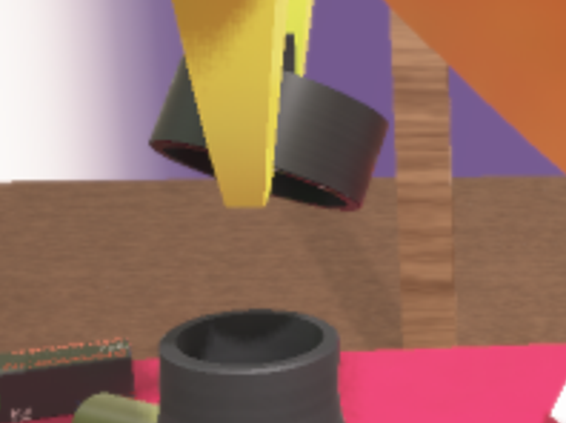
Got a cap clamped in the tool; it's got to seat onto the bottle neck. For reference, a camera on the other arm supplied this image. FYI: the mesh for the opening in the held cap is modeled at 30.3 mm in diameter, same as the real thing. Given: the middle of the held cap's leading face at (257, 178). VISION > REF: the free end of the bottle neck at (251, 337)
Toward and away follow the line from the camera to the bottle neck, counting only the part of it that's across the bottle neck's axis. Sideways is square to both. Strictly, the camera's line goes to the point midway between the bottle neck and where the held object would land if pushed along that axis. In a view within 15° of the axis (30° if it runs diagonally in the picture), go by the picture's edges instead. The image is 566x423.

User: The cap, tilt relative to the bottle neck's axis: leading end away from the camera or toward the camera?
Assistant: Toward
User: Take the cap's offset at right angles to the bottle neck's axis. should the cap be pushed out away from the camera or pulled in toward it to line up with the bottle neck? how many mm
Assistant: pushed out away from the camera, 2 mm
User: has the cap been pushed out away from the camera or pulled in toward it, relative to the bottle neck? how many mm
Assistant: pulled in toward the camera, 2 mm
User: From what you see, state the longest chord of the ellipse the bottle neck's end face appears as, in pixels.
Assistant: 174 px
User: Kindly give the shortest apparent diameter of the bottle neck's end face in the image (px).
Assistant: 60 px
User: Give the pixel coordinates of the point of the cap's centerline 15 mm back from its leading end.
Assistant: (286, 97)
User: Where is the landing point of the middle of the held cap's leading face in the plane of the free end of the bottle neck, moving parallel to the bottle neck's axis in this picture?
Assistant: (257, 341)
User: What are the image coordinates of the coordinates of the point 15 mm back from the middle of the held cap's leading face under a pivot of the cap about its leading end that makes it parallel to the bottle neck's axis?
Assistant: (257, 92)
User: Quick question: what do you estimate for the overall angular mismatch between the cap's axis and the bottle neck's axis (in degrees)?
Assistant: 30°
